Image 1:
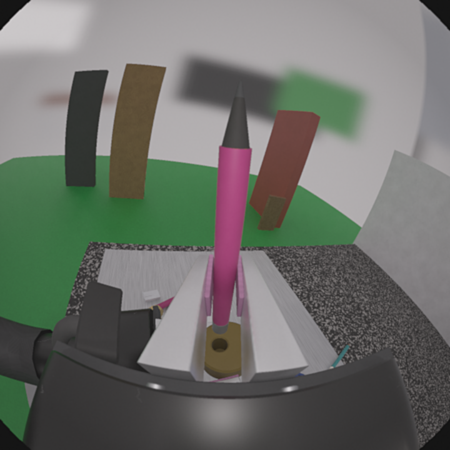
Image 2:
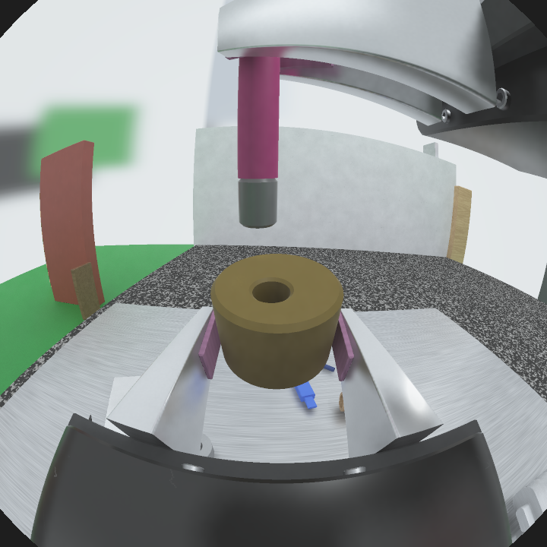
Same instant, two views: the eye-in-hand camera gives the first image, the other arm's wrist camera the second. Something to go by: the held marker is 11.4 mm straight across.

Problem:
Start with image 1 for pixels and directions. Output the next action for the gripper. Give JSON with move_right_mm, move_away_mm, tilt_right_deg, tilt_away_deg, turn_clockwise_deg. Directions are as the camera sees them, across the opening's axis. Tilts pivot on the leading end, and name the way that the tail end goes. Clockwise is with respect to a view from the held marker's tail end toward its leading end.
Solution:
{"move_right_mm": -0.4, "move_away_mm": -4.2, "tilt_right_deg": -3, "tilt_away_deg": 0, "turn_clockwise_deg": 0}
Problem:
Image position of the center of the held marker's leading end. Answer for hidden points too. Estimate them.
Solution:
(219, 328)
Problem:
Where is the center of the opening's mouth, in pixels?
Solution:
(219, 344)
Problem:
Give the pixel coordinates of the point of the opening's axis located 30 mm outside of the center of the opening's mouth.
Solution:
(219, 328)
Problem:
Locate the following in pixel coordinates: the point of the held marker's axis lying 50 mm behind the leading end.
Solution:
(223, 284)
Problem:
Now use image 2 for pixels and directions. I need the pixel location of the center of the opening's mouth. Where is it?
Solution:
(271, 289)
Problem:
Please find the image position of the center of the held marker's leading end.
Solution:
(258, 224)
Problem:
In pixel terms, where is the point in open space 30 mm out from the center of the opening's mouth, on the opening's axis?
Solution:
(271, 200)
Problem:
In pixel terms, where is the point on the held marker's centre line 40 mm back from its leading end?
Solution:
(258, 90)
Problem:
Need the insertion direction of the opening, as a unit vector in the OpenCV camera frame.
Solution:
[0.00, 0.86, 0.51]
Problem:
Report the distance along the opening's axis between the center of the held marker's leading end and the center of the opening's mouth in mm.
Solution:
22.5 mm
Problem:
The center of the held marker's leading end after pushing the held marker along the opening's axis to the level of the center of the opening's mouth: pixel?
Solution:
(260, 286)
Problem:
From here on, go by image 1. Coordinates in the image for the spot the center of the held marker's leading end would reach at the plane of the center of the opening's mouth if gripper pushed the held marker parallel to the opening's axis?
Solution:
(220, 339)
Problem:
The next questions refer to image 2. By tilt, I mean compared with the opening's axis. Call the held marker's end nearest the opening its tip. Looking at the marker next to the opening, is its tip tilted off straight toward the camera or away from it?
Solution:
Its tip is tilted off toward the camera.
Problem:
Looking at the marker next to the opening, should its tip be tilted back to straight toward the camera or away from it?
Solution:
Its tip should be tilted back away from the camera.
